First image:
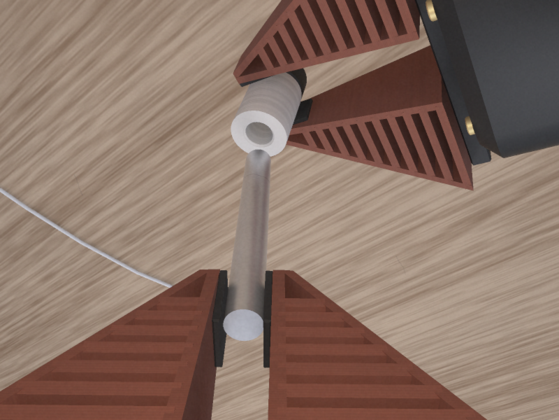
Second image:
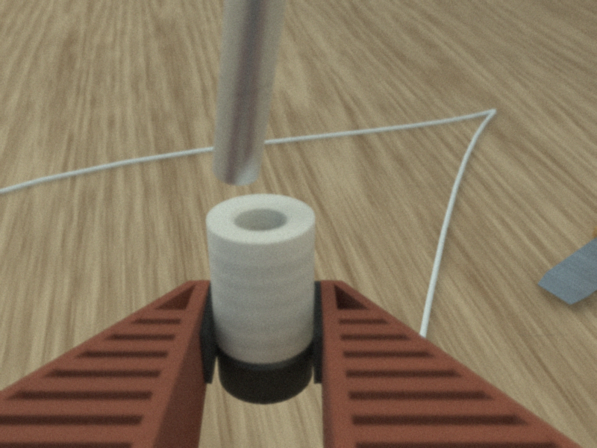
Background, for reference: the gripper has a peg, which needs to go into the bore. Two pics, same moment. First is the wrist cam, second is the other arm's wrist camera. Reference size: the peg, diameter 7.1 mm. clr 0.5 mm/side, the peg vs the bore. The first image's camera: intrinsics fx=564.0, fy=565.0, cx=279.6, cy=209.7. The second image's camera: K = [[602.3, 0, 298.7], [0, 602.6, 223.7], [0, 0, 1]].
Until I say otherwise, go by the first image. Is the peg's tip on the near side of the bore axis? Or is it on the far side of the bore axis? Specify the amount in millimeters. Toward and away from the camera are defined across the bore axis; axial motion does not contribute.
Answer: 2.0 mm to the far side

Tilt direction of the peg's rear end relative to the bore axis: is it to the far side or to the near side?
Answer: Near side

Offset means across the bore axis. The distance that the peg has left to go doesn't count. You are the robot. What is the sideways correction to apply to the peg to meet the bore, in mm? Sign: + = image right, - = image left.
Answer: -2.6 mm

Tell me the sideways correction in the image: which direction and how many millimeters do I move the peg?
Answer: Left, 2.6 mm

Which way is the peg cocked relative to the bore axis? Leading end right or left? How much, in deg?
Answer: 6° left

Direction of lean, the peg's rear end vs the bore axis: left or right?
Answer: Right
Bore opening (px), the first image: (258, 134)
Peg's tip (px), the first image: (258, 160)
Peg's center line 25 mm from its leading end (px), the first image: (254, 203)
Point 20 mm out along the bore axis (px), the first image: (239, 181)
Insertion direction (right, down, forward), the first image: [0.22, -0.70, 0.68]
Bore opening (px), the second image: (260, 216)
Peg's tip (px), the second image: (236, 169)
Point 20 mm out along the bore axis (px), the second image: (256, 86)
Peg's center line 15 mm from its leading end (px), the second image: (246, 81)
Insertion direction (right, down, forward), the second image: [0.00, 0.89, 0.46]
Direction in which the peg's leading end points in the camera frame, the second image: [-0.16, 0.68, 0.71]
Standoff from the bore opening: 8.0 mm
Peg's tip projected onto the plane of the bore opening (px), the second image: (238, 218)
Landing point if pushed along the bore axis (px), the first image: (265, 143)

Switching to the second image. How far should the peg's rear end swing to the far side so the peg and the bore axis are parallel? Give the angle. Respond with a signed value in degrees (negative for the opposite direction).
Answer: 19

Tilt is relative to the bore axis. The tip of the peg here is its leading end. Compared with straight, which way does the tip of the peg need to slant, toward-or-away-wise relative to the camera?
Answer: Toward the camera

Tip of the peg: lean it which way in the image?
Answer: Right
